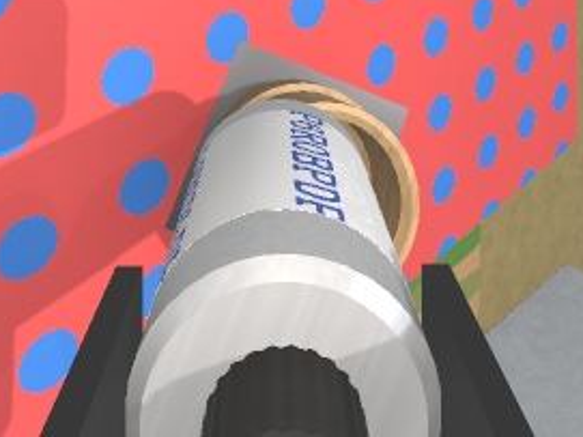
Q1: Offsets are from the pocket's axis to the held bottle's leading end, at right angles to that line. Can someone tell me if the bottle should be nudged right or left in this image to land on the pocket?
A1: It should be nudged right.
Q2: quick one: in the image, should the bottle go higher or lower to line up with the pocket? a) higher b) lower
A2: b
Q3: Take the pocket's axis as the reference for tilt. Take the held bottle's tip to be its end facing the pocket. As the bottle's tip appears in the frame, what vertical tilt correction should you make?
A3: Tip tilted down
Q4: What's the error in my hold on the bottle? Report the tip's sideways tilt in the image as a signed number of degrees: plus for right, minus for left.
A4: 8.0°
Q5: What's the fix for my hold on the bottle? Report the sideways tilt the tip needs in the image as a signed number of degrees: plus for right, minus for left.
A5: -8.0°
